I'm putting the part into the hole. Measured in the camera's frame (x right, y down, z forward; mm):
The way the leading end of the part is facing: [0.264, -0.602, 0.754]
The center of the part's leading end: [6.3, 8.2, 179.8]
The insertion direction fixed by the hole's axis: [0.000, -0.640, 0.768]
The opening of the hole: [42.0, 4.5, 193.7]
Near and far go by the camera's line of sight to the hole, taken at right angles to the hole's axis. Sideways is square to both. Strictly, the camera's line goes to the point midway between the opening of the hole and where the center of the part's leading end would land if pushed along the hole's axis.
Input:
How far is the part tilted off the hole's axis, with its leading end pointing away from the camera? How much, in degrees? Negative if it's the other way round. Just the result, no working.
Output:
4
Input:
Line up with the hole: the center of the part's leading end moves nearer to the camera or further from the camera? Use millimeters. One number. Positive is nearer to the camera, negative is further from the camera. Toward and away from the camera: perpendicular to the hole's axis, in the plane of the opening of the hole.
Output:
-12.7
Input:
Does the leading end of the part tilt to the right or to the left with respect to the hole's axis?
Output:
Right
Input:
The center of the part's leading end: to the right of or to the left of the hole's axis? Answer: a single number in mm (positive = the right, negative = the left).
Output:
-33.9
